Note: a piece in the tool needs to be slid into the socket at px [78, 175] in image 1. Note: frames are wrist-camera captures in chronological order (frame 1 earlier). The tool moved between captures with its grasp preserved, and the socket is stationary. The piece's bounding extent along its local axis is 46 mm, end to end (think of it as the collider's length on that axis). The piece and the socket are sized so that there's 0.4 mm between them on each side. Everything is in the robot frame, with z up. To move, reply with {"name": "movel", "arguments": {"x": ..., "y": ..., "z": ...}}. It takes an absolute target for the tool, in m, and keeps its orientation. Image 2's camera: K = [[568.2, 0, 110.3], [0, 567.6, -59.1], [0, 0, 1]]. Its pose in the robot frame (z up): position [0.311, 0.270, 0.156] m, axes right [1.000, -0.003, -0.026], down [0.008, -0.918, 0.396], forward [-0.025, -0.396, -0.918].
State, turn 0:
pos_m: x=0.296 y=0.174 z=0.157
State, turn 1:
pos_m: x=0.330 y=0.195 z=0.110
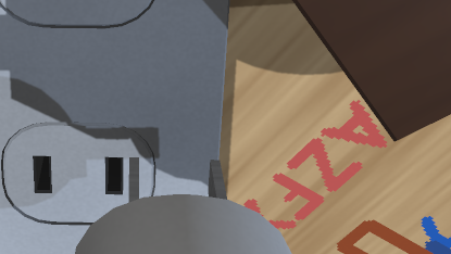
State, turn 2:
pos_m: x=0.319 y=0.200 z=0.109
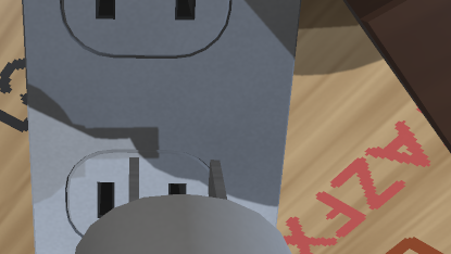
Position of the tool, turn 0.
x=0.296 y=0.174 z=0.157
